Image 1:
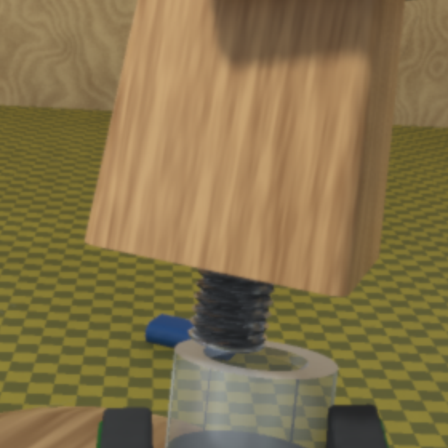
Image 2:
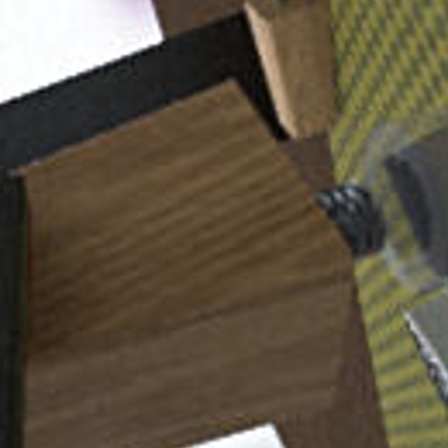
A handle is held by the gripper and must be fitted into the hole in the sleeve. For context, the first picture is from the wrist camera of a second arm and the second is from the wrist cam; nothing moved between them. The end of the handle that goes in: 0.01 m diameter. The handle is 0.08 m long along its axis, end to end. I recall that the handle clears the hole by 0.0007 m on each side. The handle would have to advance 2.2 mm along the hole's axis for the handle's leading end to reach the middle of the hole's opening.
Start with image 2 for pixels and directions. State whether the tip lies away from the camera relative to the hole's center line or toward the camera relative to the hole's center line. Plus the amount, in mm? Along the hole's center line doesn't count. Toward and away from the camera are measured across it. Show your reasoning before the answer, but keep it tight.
Image 2: tip at (368, 216), hole at (401, 208)
Image 1: tip at (226, 341), hole at (255, 356)
Let g be the gap along the axis, d the offset away from image 2's camera, and s the offset downward in image 2
s ≈ -0.1 mm
In image 2 it looks 4.1 mm out along the axis: 0.91 g + 0.42 d = 4.1
In image 1 it looks -3.8 mm across the axis (right is positive): -0.75 d + 0.66 s = -3.8
Solving: g = 2.2 mm, d = 5.0 mm
Answer: away, 5.0 mm
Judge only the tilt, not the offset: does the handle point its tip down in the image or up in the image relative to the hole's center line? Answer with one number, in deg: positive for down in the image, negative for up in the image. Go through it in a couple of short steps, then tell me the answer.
Tip at (368, 216)
30 mm back along its center line: (143, 296)
If it were straight, that would be at (137, 277)
The difference has a component of 19.4 px down in the image
At about 8.45 px/mm, that's 19.4 / 8.45 = 2.3 mm
Its rear end leans asin(2.3 / 30) = 4° that way, so its tip points up in the image
Answer: -4
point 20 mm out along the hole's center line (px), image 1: (272, 202)
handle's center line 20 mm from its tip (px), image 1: (251, 185)
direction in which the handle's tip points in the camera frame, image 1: [-0.14, 0.98, 0.14]
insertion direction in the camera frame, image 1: [-0.10, 0.99, 0.08]
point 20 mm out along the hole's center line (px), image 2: (245, 250)
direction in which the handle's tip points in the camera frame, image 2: [0.93, -0.32, 0.19]
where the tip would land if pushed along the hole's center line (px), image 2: (384, 212)
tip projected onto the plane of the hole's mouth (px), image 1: (224, 359)
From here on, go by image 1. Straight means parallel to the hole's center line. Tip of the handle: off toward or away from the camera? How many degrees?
Away, 3°
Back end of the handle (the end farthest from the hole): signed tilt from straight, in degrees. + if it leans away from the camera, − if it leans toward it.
-3°
